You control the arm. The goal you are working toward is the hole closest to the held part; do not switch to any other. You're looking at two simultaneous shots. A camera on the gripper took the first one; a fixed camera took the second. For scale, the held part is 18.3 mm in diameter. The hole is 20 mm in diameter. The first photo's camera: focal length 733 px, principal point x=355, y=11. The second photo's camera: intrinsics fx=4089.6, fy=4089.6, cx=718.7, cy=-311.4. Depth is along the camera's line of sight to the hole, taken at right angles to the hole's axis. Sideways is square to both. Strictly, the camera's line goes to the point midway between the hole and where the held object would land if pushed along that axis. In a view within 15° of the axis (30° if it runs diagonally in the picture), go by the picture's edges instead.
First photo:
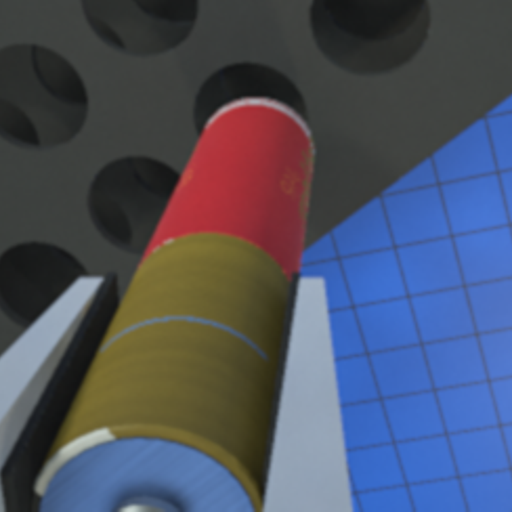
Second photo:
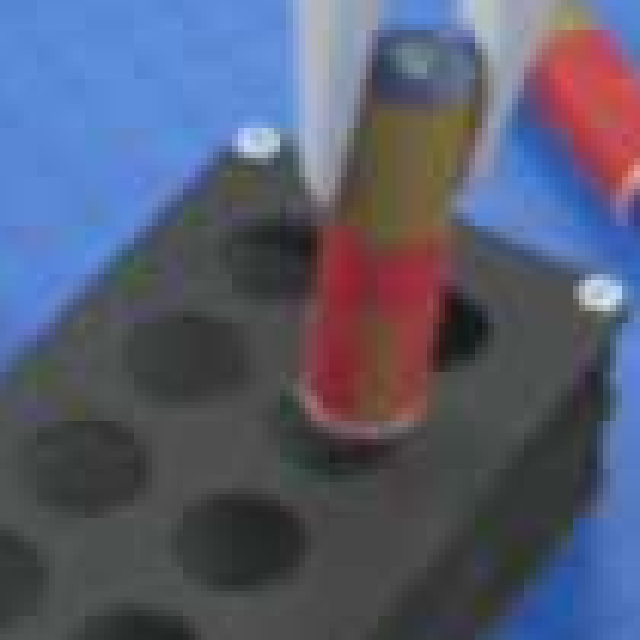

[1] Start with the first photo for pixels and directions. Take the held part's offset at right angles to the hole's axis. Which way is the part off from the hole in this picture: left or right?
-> right
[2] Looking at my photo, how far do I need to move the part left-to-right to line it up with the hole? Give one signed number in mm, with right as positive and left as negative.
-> -3.5 mm
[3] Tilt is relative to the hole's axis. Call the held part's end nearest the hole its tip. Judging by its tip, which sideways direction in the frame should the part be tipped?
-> Right
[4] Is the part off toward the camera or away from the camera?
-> away from the camera
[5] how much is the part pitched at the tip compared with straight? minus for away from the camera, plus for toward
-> -2°
